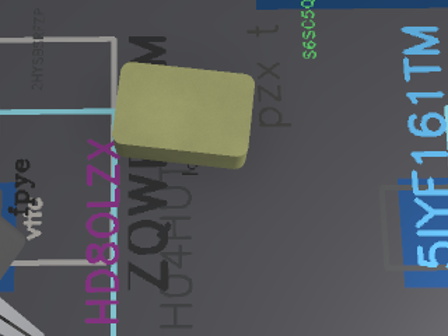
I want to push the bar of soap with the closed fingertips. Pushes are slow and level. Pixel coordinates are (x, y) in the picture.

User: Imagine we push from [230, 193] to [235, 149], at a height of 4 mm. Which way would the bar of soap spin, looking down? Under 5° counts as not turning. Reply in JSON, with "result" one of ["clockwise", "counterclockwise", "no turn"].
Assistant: {"result": "counterclockwise"}
